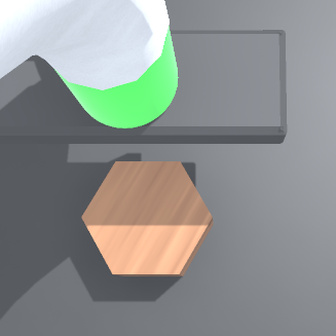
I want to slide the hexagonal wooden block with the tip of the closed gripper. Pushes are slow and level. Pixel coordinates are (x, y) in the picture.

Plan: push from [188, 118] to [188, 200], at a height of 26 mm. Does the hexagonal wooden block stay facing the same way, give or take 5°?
No
